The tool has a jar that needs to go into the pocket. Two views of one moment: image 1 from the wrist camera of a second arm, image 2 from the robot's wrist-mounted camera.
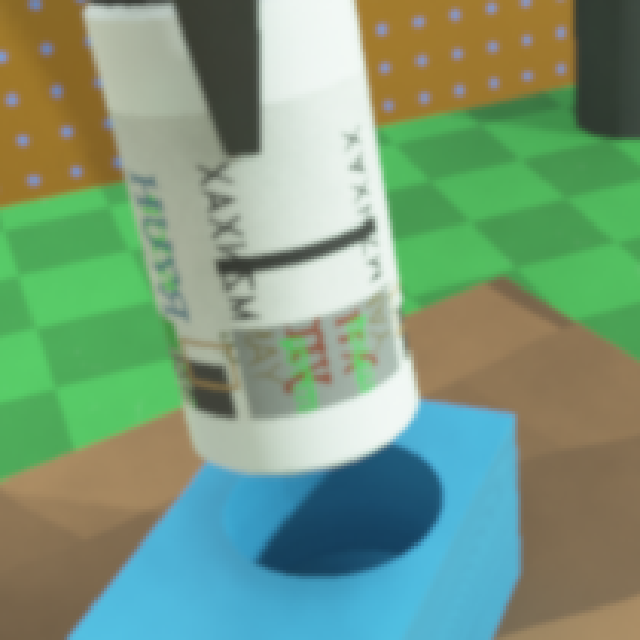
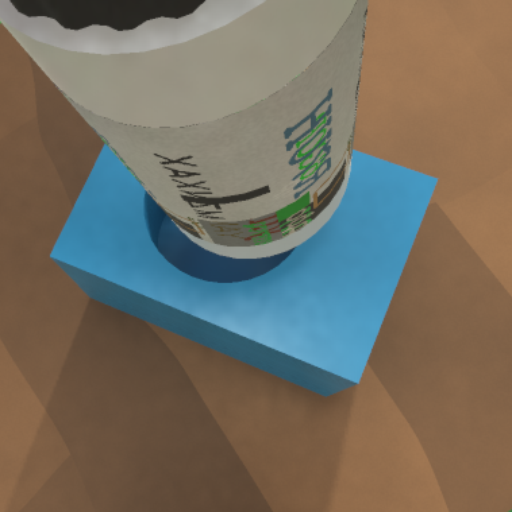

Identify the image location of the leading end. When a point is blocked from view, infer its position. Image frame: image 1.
(306, 424)

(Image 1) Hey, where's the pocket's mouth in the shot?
(334, 502)

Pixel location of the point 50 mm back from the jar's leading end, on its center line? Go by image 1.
(262, 207)

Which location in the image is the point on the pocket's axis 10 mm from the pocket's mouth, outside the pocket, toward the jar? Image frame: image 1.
(329, 469)

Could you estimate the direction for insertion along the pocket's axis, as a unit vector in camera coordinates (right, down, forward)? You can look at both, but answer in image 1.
[0.04, 0.80, 0.59]

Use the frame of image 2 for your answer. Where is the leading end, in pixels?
(252, 169)

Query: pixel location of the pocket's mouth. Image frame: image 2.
(225, 203)

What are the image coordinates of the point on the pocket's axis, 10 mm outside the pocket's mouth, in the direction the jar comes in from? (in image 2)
(225, 189)

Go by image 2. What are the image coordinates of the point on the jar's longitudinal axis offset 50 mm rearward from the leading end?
(218, 62)

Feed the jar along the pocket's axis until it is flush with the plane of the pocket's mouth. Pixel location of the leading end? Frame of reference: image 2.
(248, 211)

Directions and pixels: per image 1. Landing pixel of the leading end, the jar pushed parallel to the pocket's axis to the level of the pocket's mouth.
(321, 523)

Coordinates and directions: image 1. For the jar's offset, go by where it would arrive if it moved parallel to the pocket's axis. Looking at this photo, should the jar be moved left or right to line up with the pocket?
It should be moved right.

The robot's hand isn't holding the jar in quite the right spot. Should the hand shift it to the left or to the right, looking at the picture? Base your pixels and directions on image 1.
It should shift it to the right.

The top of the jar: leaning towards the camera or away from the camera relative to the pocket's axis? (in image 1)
away

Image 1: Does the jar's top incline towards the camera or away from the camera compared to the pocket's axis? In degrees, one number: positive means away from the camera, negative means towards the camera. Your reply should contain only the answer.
10

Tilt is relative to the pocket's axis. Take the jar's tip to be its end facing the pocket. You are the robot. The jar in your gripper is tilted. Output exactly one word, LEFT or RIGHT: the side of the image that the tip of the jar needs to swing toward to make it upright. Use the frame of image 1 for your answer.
LEFT

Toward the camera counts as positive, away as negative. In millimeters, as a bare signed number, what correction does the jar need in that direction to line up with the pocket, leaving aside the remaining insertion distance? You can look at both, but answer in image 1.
-7

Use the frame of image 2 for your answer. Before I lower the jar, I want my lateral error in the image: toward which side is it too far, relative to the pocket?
The right.

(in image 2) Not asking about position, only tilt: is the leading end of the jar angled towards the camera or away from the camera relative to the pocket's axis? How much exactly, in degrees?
away, 4°

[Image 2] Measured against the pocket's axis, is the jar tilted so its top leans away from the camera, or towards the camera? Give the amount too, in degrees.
towards, 4°
